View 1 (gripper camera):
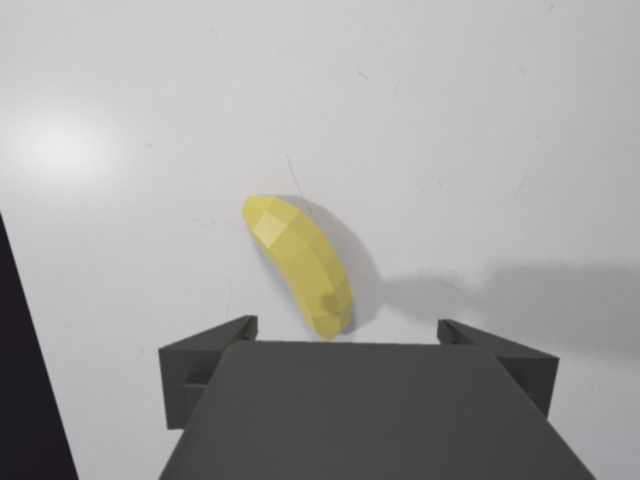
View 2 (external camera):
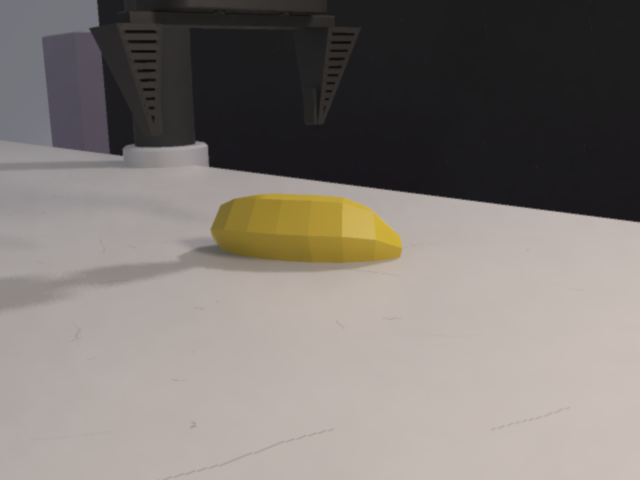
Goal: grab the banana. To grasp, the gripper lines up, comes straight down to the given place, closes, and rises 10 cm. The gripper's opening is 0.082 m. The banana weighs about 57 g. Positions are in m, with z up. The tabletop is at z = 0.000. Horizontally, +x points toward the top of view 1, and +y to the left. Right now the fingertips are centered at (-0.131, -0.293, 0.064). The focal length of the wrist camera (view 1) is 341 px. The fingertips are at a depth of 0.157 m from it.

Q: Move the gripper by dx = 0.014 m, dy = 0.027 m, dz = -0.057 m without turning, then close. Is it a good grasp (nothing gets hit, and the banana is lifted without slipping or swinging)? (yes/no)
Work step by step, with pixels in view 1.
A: Open fingertips: (231, 259) and (364, 261)
Their height above the table: 0.007 m
Way in: clear.
The fingers overlap it by 0.023 m from their tips.
Width at the pads: 0.044 m
Once gripped, the pads press on it about 10° from head-on.
Weight: about 57 g
Center of mass: (305, 267), 0.003 m horizontally from the middle of where it's gripped
The pads can hold that.
Answer: yes

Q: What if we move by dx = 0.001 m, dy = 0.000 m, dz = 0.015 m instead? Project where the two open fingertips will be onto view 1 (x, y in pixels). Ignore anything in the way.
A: (251, 337) and (448, 341)

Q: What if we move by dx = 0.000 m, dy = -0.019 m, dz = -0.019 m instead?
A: (302, 306) and (462, 309)

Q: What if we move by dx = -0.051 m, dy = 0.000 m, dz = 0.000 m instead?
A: (262, 417) and (428, 422)

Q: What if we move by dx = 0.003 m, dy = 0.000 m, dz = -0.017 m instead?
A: (264, 302) and (426, 305)
